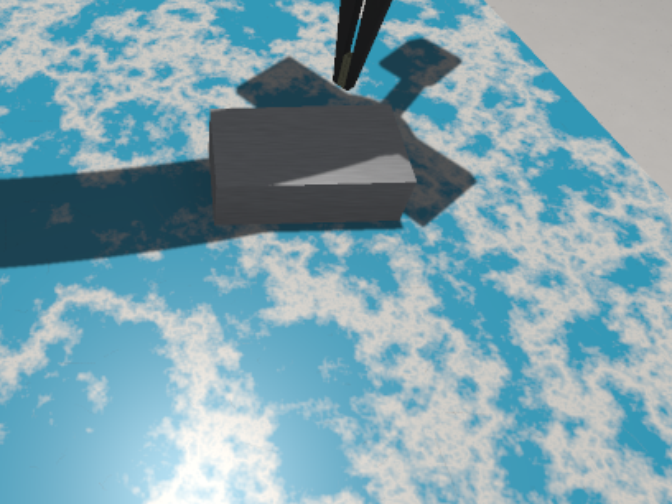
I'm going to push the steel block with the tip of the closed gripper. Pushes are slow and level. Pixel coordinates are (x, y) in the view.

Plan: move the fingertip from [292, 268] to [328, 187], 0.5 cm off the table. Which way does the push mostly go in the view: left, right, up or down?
up

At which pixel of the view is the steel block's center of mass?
[303, 164]

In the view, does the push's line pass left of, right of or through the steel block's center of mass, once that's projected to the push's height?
Right of it

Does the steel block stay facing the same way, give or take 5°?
No
